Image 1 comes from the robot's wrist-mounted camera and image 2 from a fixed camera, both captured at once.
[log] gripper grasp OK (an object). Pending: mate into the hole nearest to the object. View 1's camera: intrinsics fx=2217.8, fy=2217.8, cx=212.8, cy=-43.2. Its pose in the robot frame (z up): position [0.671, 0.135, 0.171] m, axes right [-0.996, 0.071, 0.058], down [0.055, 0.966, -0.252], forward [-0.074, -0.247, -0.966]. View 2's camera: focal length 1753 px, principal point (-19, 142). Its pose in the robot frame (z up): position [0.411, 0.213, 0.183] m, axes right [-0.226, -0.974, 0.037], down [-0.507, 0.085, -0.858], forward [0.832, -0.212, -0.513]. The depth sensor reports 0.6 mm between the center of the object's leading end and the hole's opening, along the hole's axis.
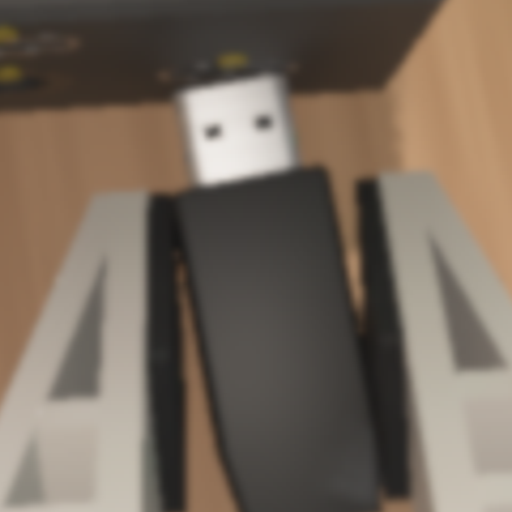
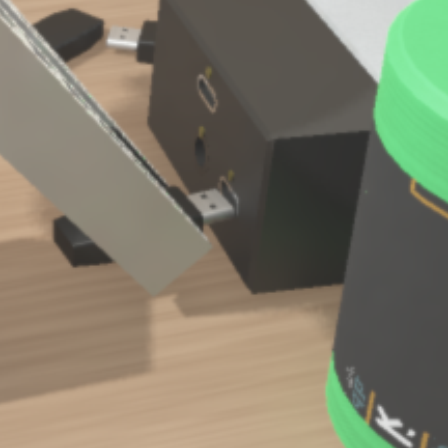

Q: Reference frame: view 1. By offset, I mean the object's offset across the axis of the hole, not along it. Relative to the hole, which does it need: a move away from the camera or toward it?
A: toward
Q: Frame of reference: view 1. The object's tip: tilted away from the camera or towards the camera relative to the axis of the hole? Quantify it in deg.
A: Towards, 5°
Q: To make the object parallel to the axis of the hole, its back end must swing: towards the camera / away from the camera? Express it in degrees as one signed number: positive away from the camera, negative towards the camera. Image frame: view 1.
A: -5
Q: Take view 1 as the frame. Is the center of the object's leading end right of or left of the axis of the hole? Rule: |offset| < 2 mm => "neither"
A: neither
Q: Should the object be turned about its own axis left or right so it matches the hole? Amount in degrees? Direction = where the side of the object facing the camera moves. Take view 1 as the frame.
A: Right, 1°
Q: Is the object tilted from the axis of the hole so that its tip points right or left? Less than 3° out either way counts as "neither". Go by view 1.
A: Left
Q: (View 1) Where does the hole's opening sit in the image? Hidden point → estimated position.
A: (228, 71)
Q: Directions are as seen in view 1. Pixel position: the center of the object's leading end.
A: (228, 83)
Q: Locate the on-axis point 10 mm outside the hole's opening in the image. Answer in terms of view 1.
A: (238, 210)
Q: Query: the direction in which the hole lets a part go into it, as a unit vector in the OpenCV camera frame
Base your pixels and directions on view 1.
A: [-0.07, -0.97, 0.25]
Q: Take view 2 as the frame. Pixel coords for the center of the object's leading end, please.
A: (225, 203)
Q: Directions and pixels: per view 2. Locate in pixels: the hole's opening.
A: (229, 196)
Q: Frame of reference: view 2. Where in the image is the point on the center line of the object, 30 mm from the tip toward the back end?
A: (70, 241)
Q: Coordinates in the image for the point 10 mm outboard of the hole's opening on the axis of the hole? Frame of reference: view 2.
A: (176, 201)
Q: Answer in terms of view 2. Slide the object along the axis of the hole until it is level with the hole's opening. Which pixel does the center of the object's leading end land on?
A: (228, 202)
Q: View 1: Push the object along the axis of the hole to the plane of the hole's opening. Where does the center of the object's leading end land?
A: (227, 75)
